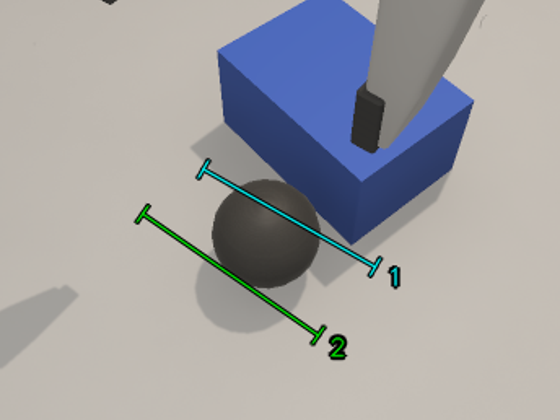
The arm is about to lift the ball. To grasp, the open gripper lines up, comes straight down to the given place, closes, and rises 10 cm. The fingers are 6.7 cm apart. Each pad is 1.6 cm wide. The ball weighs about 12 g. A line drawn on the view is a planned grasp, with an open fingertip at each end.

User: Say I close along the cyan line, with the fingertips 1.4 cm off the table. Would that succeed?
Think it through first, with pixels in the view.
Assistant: Open fingertips: (203, 169) and (375, 266)
Way in: clear.
The fingers overlap it by 1.9 cm from their tips.
Width at the pads: 3.3 cm
Once gripped, the pads press on it about 10° from head-on.
Weight: about 12 g
Center of mass: (266, 233), 1.0 cm horizontally from the middle of where it's gripped
The pads can hold that.
Answer: Yes.
